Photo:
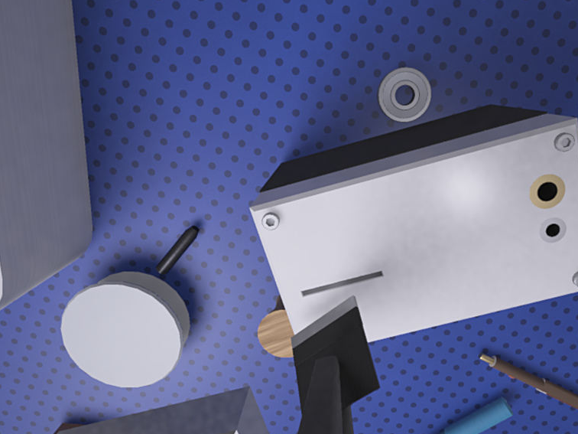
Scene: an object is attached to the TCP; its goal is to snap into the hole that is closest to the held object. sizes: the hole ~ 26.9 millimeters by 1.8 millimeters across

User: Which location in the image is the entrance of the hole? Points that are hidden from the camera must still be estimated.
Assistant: [341, 283]
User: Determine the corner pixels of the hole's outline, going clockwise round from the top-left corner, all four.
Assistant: [301, 291], [381, 271], [382, 276], [303, 296]
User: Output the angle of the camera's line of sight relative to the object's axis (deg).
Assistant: 57°
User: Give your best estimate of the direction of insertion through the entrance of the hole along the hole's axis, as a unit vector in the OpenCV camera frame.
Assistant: [0.00, -0.29, 0.96]
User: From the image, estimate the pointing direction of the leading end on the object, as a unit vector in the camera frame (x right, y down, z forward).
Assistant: [-0.20, -0.66, 0.72]
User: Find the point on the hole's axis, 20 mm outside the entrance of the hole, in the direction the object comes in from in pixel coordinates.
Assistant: [341, 315]
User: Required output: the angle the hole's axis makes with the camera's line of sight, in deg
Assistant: 26°
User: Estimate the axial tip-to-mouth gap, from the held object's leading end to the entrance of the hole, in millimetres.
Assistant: 8 mm
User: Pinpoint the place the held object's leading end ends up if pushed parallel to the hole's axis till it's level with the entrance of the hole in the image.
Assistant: [323, 305]
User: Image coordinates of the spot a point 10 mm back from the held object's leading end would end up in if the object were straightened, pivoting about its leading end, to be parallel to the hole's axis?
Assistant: [320, 335]
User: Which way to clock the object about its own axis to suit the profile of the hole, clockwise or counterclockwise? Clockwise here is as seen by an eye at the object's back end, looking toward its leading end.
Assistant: clockwise
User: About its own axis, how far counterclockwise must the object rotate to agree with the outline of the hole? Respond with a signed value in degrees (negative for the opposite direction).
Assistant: -27
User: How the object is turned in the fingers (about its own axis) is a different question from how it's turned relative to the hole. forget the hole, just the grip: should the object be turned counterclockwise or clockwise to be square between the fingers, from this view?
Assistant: clockwise
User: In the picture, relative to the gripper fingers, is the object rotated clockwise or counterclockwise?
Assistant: It's rotated counterclockwise.
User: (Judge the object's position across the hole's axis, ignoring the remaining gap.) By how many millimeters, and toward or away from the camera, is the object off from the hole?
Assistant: 8 mm away from the camera.
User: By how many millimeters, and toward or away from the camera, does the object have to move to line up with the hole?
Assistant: 8 mm toward the camera.
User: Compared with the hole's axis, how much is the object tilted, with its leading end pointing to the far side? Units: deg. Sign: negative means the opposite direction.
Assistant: -25
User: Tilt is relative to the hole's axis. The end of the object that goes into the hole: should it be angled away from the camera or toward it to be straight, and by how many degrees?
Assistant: Away from the camera, 25°
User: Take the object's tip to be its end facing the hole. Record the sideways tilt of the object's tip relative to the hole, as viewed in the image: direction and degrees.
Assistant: Left, 13°
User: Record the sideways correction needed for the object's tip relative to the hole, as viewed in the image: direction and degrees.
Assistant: Right, 13°
